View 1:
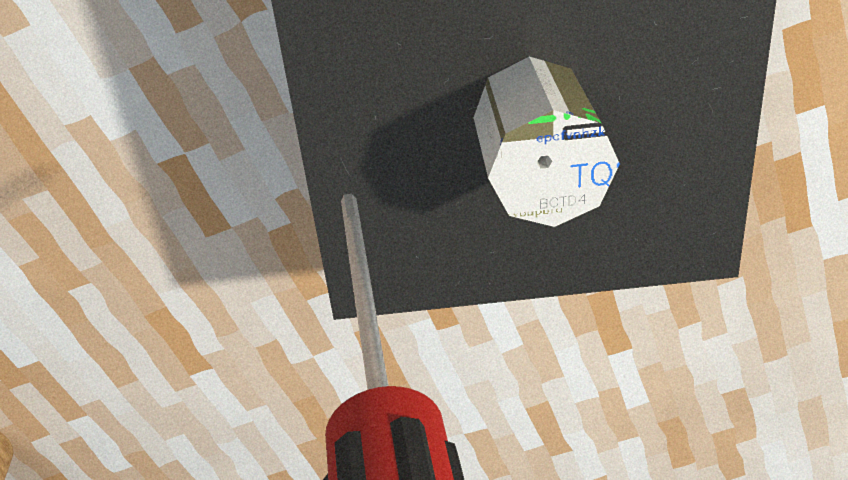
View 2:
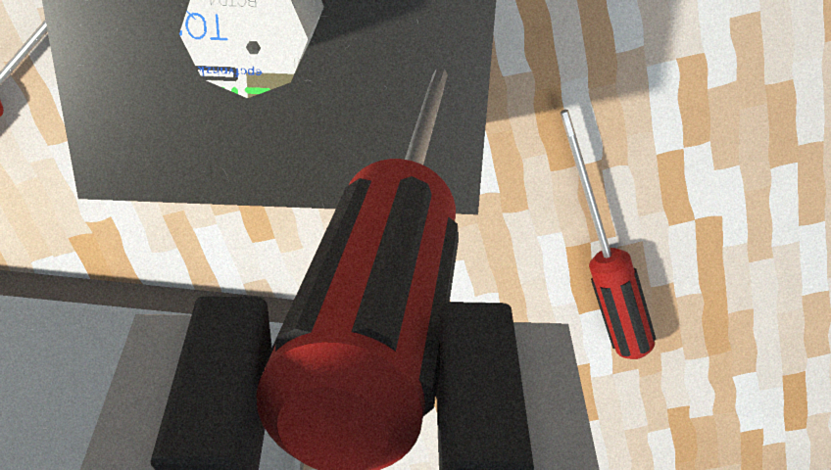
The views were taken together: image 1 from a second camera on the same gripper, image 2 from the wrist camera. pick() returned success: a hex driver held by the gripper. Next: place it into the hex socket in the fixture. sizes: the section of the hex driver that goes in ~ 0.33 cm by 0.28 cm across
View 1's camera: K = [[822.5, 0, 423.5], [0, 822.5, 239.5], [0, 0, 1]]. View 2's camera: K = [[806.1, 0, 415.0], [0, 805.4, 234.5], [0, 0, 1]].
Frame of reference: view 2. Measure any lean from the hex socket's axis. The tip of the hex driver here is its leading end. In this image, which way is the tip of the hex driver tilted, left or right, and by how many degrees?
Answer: Right, 6 degrees
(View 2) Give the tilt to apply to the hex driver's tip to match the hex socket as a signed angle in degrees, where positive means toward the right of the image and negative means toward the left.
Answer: -6°
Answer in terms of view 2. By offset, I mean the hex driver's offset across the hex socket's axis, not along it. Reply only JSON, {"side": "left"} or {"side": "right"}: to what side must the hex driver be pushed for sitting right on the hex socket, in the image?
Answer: {"side": "left"}
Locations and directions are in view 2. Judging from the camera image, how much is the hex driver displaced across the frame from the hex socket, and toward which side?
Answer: 42.2 mm toward the right
